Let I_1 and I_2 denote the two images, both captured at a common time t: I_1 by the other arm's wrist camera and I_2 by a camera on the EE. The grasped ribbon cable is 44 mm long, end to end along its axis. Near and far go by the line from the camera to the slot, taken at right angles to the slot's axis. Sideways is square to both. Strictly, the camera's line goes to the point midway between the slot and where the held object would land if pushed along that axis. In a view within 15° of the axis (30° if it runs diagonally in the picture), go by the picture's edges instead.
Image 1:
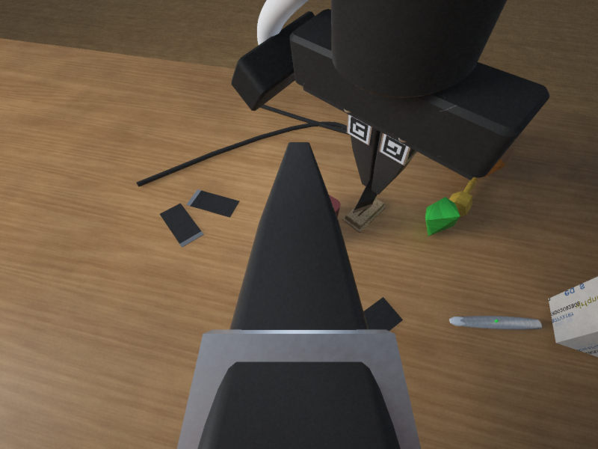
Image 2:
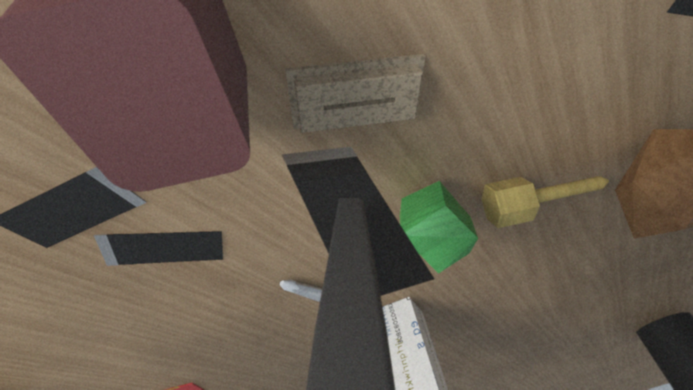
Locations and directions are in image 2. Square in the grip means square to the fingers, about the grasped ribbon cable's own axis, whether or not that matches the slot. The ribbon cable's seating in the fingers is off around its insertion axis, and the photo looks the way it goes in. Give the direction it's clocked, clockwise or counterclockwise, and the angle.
clockwise, 13.8°
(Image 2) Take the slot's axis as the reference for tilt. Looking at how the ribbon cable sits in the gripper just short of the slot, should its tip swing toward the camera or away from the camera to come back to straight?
Its tip should swing 4.6° away from the camera.
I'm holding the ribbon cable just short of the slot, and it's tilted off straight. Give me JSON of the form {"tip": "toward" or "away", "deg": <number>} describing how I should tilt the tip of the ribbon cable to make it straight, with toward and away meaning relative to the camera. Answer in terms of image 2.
{"tip": "away", "deg": 4.6}
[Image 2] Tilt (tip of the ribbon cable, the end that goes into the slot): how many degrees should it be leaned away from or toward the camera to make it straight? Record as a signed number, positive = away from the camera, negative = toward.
4.6°
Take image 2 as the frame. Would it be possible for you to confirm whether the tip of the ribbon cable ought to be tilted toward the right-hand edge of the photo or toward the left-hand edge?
It ought to be tilted toward the right-hand edge.
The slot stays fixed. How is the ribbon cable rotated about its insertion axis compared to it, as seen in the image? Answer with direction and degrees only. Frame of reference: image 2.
clockwise 14.0 degrees
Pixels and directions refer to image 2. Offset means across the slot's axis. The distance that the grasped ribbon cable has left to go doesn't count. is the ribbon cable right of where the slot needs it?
no
